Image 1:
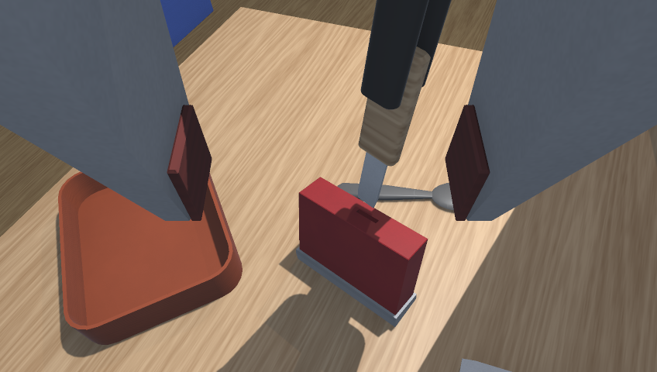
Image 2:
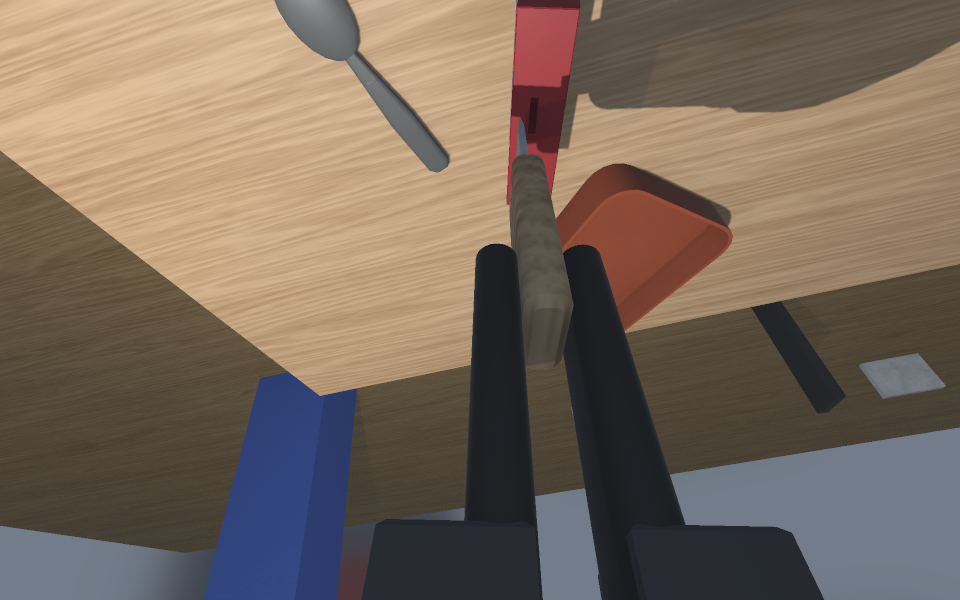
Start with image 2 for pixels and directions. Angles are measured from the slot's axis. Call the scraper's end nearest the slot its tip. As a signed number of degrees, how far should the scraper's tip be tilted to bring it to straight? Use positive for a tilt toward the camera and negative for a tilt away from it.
+9°
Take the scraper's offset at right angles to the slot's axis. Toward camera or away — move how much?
5.3 mm toward the camera.
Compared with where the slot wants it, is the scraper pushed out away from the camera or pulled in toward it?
Pushed out
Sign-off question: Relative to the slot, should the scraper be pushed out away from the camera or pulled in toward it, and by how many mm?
In toward the camera, 5.3 mm
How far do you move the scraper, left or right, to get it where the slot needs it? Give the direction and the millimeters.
5.0 mm right
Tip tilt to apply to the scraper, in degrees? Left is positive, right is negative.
-6°
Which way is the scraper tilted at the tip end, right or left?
Left
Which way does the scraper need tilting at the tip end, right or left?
Right
